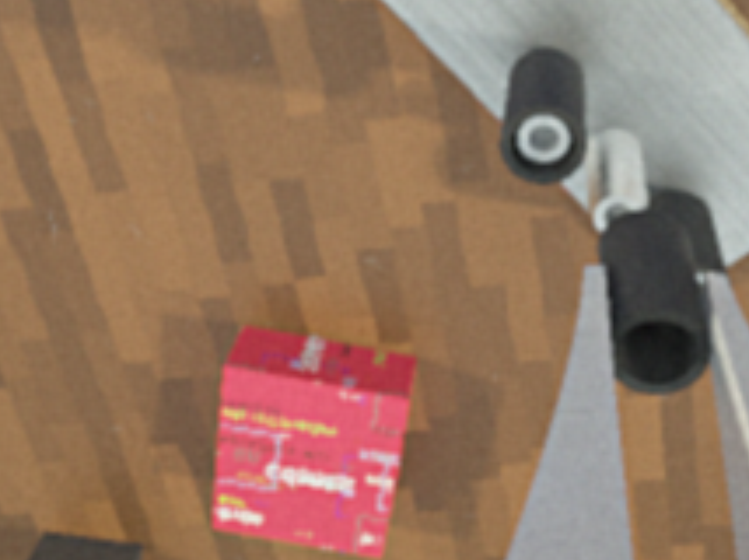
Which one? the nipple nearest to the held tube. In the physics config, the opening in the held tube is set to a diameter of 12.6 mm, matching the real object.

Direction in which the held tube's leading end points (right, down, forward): [0.06, -0.41, 0.91]
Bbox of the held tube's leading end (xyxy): [597, 207, 690, 285]
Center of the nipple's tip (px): (618,216)
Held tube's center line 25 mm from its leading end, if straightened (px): (654,334)
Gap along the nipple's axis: 16.6 mm
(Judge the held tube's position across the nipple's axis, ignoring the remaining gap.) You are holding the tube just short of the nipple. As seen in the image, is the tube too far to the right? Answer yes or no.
Yes
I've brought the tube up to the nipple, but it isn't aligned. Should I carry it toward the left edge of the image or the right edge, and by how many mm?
The left edge, 4.1 mm
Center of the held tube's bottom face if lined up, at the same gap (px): (622,264)
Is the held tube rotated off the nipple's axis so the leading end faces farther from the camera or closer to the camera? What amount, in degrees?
0 degrees
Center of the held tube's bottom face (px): (643,247)
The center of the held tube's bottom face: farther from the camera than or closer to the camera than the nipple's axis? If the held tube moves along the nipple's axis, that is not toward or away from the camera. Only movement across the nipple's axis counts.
Closer
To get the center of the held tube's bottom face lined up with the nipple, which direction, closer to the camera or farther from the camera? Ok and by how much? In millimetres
Farther, 3.4 mm
